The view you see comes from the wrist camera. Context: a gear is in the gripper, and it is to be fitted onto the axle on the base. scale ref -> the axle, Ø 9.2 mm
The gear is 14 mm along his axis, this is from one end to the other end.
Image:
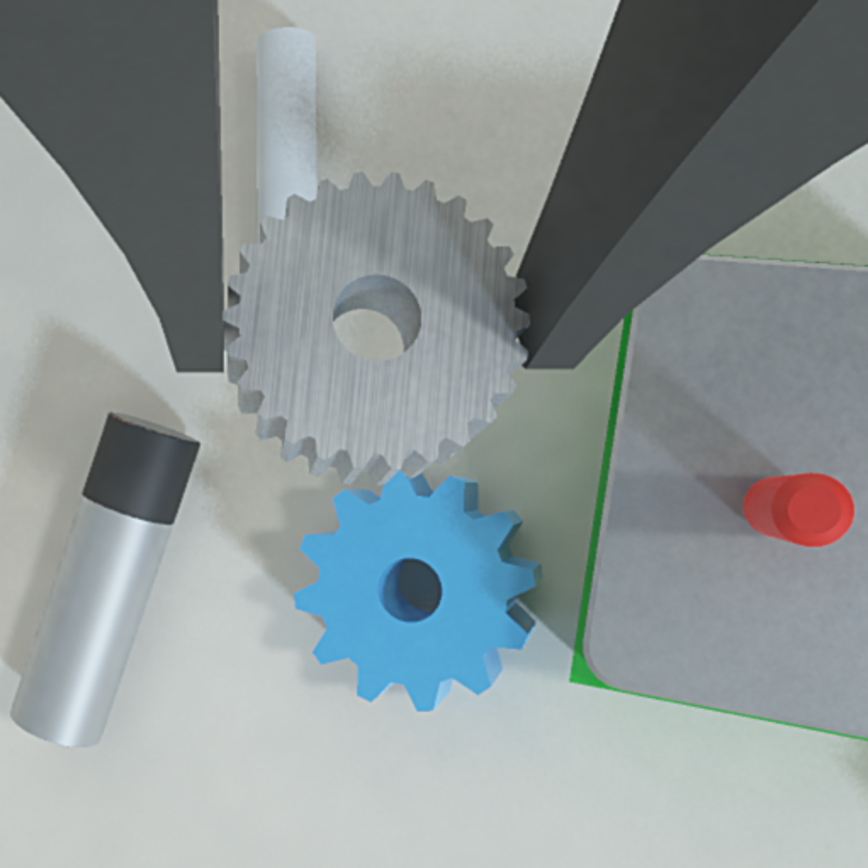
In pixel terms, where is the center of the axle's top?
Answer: x=814, y=510

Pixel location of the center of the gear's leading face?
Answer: x=363, y=348

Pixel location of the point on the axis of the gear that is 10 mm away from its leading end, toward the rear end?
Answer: x=372, y=327

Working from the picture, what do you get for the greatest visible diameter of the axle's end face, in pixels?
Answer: 53

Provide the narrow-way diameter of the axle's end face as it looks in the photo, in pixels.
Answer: 47

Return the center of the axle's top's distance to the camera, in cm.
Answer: 15.4 cm

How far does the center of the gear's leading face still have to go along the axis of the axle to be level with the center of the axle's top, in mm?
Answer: Can't tell exactly when looking along the axis: about 10 to 26 mm. A side view would help.

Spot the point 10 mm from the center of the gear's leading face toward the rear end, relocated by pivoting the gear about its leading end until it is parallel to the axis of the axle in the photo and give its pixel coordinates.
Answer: x=344, y=337

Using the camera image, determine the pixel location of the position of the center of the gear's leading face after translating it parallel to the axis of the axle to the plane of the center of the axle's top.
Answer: x=382, y=359

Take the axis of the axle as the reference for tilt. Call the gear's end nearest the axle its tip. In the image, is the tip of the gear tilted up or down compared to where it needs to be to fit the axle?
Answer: down

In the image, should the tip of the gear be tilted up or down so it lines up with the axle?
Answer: up

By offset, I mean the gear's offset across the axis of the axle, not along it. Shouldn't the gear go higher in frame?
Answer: No

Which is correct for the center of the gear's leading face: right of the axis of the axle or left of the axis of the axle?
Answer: Left
